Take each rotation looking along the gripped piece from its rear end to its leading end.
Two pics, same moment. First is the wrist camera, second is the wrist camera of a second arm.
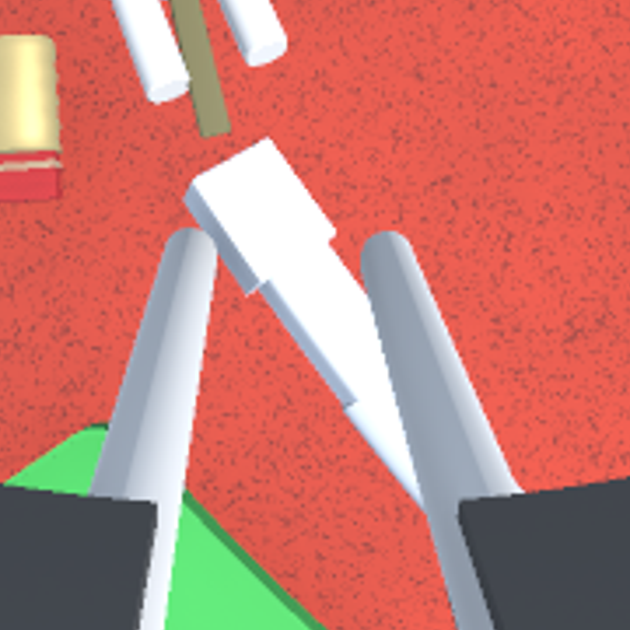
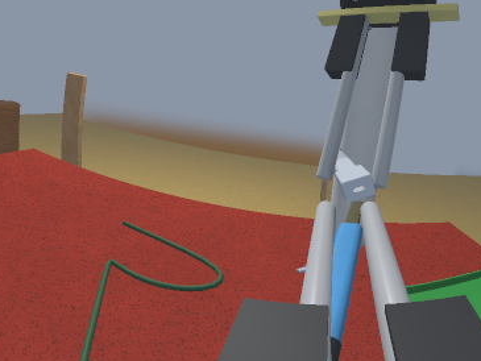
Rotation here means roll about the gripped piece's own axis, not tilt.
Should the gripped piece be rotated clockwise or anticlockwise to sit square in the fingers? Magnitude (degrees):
16° anticlockwise
